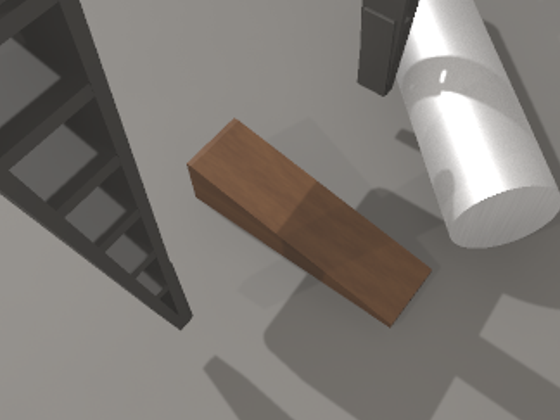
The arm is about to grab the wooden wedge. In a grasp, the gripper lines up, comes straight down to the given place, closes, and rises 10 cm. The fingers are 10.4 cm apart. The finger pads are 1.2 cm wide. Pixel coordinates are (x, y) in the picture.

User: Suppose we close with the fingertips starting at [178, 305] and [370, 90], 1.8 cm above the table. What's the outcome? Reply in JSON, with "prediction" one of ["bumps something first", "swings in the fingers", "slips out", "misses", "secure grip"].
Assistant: {"prediction": "misses"}
